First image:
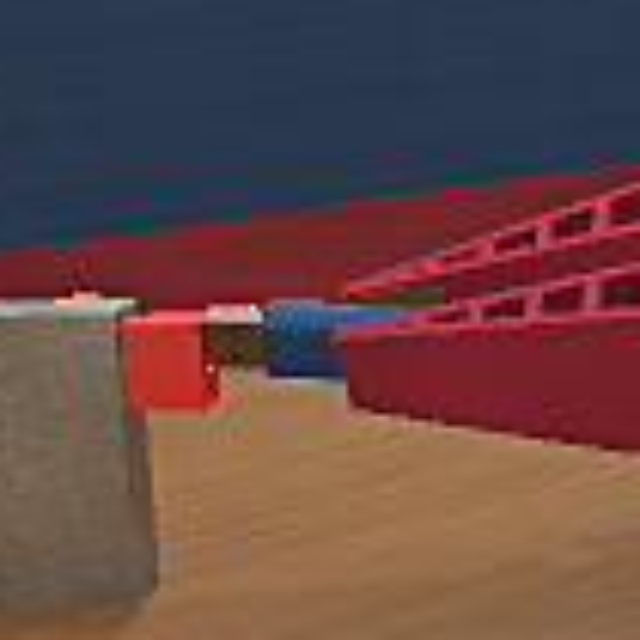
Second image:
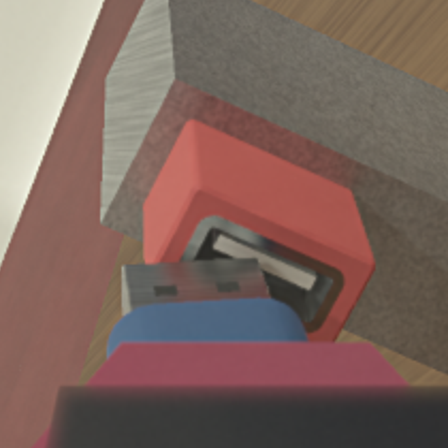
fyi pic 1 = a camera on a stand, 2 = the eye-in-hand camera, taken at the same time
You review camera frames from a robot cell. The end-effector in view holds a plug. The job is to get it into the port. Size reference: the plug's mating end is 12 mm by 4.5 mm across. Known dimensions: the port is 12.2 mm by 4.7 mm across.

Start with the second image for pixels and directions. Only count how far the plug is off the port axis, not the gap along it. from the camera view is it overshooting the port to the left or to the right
to the left
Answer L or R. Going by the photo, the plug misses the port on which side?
L
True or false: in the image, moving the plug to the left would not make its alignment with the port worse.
False
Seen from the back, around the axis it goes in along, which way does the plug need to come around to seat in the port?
Clockwise
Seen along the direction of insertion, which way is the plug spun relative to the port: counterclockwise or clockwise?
It's spun counterclockwise.
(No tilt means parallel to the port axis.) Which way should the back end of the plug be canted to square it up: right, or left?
It should be canted left.
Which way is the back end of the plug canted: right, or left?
It's canted right.
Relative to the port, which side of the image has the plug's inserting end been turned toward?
Left
